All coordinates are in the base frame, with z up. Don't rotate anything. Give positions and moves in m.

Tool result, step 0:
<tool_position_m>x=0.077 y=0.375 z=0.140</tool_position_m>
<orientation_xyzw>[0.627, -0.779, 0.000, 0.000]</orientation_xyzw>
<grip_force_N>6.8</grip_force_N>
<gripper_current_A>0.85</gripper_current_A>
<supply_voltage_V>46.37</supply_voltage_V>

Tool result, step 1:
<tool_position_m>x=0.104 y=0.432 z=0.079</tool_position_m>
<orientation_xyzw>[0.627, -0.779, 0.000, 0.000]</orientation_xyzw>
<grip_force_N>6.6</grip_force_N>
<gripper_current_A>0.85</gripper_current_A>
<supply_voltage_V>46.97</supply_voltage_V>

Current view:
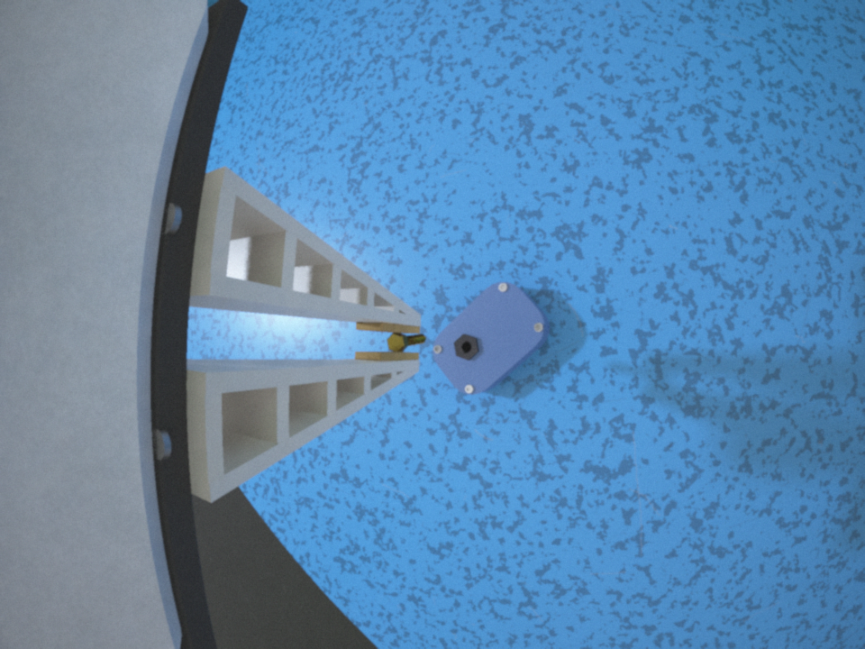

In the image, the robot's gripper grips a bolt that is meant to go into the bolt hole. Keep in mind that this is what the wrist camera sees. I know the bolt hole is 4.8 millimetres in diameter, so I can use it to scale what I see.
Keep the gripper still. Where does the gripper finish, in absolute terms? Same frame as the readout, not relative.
x=0.104 y=0.432 z=0.079
